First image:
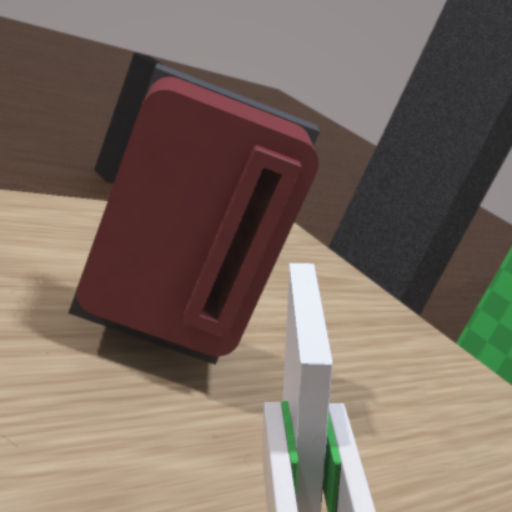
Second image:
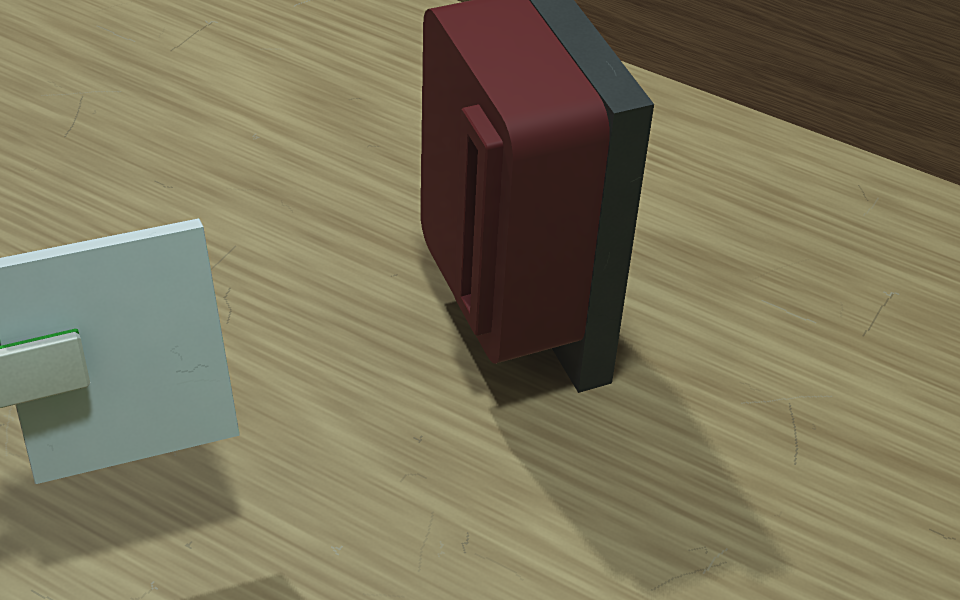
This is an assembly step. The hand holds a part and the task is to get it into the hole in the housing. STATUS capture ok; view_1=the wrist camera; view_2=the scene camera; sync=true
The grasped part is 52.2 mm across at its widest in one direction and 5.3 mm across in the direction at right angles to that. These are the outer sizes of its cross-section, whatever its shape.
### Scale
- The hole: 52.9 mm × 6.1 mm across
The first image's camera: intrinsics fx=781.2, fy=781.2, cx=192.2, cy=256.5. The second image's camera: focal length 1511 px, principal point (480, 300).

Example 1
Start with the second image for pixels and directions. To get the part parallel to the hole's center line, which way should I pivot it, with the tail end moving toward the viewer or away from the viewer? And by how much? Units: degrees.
toward, 2 deg
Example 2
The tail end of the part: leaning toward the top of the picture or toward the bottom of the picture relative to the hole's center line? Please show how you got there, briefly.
Leading end at (220, 329)
20 mm back along its center line: (130, 349)
If it were straight, that would be at (131, 352)
The difference has a component of 2.9 px toward the top of the picture
At about 4.54 px/mm, that's 2.9 / 4.54 = 0.6 mm
Its tail end leans asin(0.6 / 20) = 2° that way, so its leading end points toward the bottom of the picture
Final answer: up
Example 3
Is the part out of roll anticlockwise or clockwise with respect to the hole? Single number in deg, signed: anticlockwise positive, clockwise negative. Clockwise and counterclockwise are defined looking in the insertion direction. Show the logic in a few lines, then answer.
Across its leading end, its midline runs from (201, 222) to (237, 430)
Matched to the hole, that would run from (210, 244) to (229, 406)
So it's rolled about 21° anticlockwise
Final answer: 21
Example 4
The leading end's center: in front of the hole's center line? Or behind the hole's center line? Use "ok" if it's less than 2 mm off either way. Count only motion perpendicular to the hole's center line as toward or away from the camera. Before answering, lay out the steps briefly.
The second image: leading end at (220, 329), hole at (468, 227)
The first image: leading end at (295, 366), hole at (239, 247)
Let g be the gap along the axis, d the offset away from the second image's camera, and s the offset downward in the second image
s ≈ 9.1 mm
In the second image it looks 59.5 mm out along the axis: 0.96 g + 0.3 d = 59.5
In the first image it looks 11.4 mm across the axis (right is positive): -0.94 d + 0.35 s = 11.4
Solving: g = 64.7 mm, d = -8.7 mm
Final answer: in front
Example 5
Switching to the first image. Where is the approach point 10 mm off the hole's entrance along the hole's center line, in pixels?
(240, 259)
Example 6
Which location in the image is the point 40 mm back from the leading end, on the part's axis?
(305, 469)
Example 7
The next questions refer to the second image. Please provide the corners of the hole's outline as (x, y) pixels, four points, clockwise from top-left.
(467, 134), (477, 150), (469, 312), (460, 296)
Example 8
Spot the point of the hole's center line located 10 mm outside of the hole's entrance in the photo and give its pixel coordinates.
(430, 237)
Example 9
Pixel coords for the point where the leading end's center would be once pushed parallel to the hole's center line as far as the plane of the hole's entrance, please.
(488, 261)
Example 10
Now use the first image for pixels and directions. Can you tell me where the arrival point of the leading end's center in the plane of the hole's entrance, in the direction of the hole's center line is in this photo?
(277, 261)
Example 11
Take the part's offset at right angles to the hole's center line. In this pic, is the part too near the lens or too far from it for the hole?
Too far
